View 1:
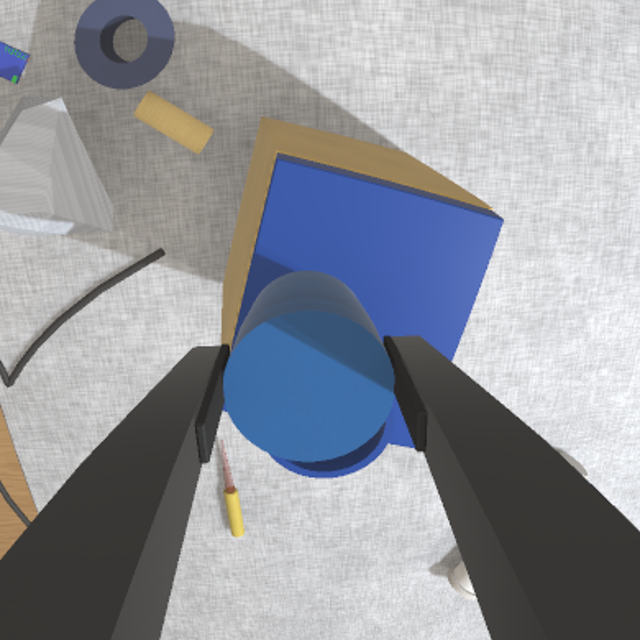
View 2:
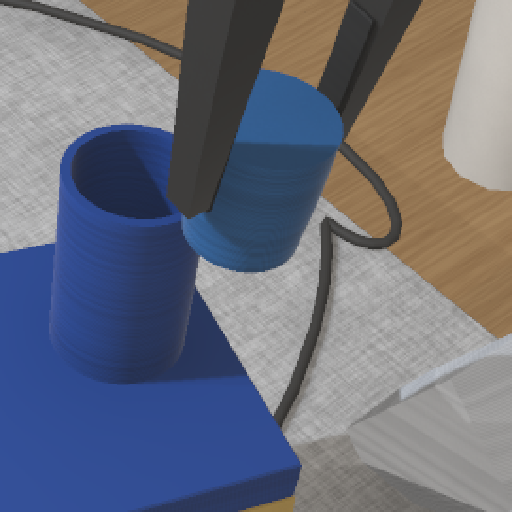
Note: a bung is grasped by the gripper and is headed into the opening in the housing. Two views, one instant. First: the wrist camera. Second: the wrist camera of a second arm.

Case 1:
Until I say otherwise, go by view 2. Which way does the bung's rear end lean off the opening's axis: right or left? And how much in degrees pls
right, 1°
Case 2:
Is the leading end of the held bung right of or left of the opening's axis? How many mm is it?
right, 26 mm
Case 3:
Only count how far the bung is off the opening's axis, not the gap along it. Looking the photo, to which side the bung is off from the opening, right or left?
Right
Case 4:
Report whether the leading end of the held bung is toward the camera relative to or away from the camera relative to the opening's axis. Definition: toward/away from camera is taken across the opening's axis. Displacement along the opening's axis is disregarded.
toward
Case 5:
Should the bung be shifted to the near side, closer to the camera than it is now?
No
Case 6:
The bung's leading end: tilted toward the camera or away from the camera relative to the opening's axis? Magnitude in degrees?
0°
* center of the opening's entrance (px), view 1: (326,425)
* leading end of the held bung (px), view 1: (306,325)
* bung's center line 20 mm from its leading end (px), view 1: (308,363)
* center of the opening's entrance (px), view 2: (137,173)
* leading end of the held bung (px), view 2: (240,230)
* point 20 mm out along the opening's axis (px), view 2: (145,104)
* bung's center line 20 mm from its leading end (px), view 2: (257,161)
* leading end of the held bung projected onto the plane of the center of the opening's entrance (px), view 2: (237,244)
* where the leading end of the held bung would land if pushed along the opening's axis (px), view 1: (306,317)
